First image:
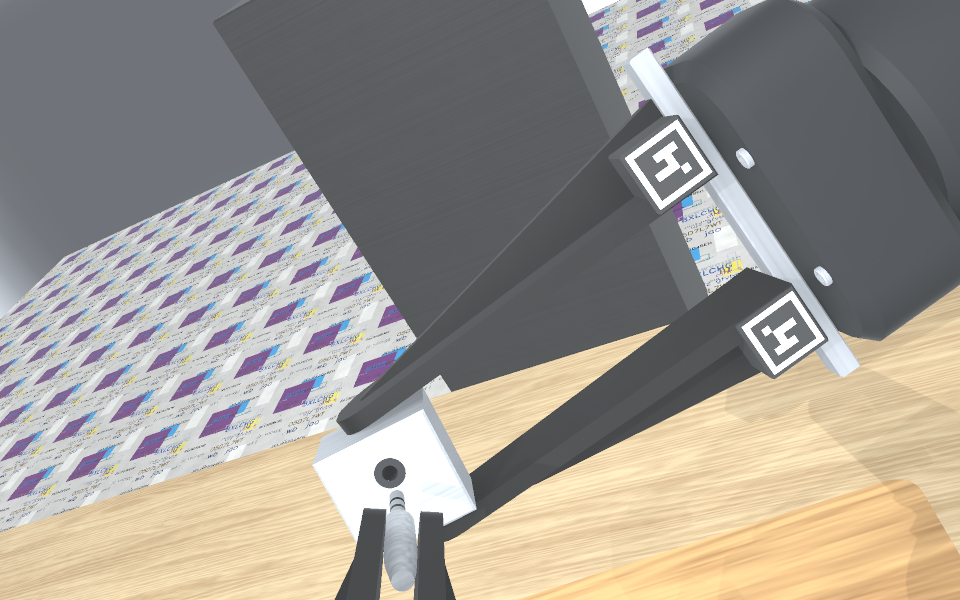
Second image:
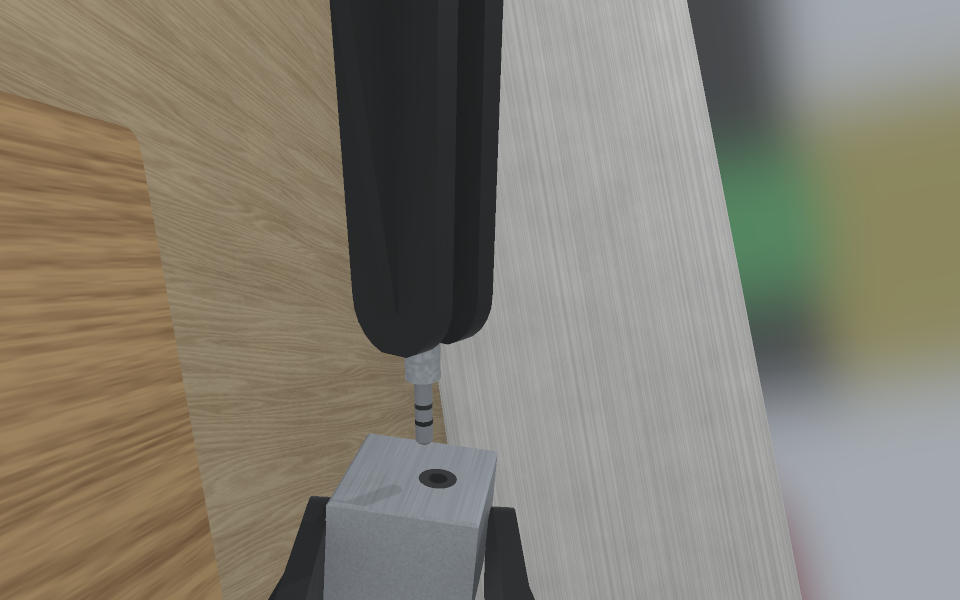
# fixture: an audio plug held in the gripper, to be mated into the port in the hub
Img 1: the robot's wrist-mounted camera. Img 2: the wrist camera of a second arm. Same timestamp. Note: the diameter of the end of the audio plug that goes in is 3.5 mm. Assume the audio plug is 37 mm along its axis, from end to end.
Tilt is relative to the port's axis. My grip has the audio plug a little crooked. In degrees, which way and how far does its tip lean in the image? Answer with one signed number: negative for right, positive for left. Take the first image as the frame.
3.2°
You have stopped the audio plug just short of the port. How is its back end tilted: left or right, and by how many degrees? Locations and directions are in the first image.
Right, 3.2°
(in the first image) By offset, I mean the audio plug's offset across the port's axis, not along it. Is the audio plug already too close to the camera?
No
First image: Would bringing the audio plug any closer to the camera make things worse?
No
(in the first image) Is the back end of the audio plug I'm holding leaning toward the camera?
No.
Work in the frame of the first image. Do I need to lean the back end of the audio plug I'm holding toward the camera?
Yes.
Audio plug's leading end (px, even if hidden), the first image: (396, 495)
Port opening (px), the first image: (389, 473)
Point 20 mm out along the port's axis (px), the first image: (387, 505)
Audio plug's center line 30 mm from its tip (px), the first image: (401, 561)
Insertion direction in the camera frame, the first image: [-0.07, -0.16, 0.98]
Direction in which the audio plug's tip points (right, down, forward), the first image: [-0.13, -0.22, 0.97]
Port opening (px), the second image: (437, 478)
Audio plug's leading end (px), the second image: (424, 441)
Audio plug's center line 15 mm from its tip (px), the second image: (422, 372)
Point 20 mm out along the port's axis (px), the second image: (444, 388)
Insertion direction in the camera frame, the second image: [-0.08, 0.95, 0.31]
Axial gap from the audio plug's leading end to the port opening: 8.0 mm
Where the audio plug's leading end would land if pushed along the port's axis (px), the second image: (421, 477)
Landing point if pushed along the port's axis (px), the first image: (397, 483)
